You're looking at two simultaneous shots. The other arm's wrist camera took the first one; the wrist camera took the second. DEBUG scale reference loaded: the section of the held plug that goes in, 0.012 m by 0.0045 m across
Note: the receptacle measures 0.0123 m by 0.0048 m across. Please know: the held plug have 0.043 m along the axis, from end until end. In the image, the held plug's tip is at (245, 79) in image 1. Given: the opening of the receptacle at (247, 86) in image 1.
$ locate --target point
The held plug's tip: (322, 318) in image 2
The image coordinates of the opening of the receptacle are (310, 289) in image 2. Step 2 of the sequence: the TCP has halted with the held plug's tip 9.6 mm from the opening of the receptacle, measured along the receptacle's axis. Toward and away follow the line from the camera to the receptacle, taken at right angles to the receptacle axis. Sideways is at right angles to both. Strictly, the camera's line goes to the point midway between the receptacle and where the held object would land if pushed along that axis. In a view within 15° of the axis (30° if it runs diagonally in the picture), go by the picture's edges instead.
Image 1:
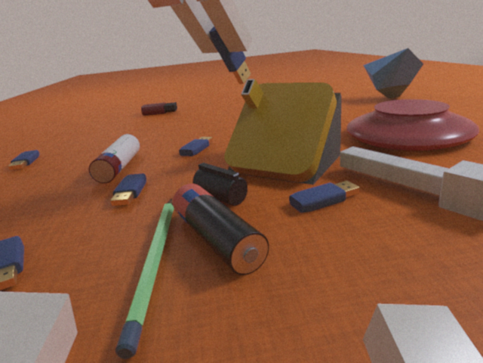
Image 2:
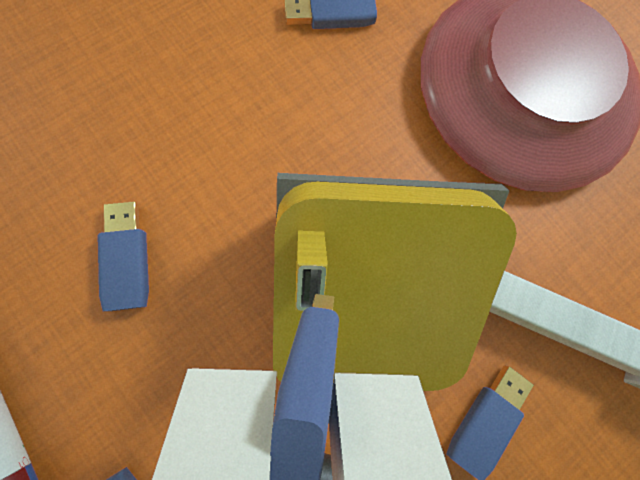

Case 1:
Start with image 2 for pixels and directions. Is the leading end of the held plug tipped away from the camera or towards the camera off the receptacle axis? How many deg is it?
Away, 15°

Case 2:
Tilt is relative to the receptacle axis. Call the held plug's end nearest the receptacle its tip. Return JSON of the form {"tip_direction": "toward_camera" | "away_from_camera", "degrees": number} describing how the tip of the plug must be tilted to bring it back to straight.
{"tip_direction": "toward_camera", "degrees": 15}

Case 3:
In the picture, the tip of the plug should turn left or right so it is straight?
left

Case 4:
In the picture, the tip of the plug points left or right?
right

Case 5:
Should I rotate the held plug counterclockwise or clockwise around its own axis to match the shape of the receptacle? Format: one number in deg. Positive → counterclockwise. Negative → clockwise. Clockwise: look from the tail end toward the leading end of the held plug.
1

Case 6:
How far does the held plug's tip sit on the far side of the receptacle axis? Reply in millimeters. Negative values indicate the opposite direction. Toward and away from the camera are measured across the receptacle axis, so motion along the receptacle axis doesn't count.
1

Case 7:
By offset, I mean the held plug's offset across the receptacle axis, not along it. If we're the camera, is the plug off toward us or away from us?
away from us
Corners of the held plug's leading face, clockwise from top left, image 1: (246, 74), (251, 73), (243, 84), (239, 84)
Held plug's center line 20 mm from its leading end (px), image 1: (232, 55)
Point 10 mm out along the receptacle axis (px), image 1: (242, 77)
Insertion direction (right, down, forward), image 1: [0.41, 0.43, 0.80]
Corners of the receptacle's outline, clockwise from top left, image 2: (302, 268), (322, 269), (318, 307), (300, 307)
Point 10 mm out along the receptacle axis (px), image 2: (311, 315)
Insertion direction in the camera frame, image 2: [-0.04, -0.50, 0.86]
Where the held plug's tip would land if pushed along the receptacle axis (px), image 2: (320, 292)
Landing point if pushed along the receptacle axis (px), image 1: (250, 87)

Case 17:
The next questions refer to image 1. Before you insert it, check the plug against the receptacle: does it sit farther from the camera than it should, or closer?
Closer

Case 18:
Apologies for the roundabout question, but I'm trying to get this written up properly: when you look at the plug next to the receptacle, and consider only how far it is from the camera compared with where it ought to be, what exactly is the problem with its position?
It's too close to the camera
